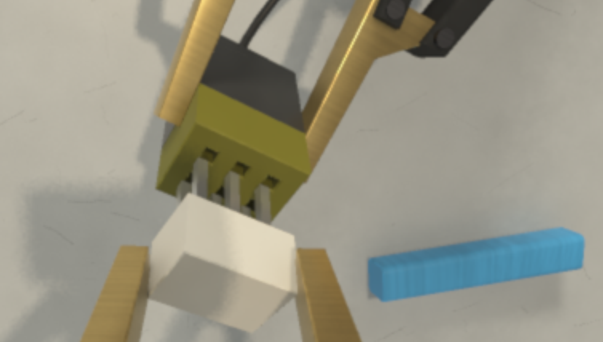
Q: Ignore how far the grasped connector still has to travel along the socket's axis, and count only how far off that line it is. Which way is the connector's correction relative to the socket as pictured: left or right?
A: Right

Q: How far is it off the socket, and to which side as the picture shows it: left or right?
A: 2 mm to the left

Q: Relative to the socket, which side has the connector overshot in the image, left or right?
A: Left

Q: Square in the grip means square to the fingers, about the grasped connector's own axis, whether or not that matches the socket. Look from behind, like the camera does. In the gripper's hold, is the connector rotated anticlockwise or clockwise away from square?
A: It's rotated clockwise by 29 degrees.

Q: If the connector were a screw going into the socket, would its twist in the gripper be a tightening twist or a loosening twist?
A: It would be a tightening twist of 29 degrees.

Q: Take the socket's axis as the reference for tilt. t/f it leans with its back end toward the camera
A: false
